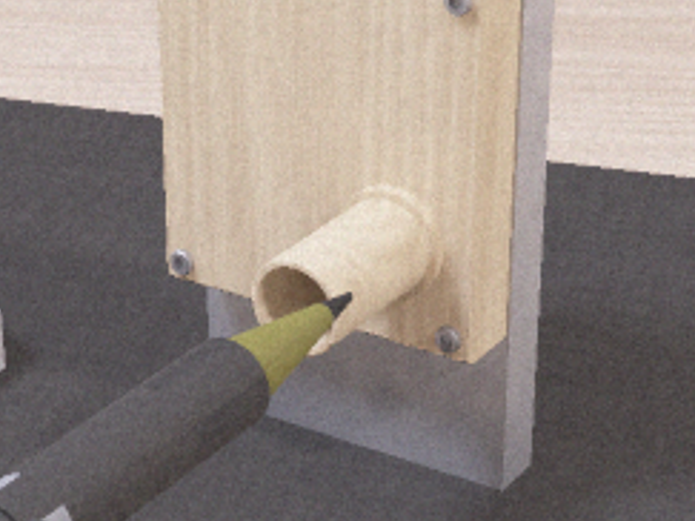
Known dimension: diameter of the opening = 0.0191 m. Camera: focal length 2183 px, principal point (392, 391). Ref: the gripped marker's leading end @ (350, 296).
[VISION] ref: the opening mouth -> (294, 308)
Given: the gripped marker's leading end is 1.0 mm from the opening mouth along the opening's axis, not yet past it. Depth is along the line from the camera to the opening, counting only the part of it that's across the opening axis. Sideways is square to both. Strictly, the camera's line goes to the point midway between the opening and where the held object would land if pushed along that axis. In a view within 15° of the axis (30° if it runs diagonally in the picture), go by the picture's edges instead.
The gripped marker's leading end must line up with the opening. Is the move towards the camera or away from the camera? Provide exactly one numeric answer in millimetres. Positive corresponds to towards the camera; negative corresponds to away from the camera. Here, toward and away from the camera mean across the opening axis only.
-15

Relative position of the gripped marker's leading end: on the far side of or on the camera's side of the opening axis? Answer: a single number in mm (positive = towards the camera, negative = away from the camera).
15
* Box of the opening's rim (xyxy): [257, 266, 332, 349]
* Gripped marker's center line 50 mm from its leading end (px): (209, 396)
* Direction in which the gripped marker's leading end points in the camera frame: [0.52, -0.41, 0.75]
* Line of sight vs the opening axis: 42.1 degrees
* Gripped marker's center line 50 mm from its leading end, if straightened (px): (209, 396)
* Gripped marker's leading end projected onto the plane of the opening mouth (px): (352, 294)
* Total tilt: 0.0 degrees
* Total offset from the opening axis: 16 mm
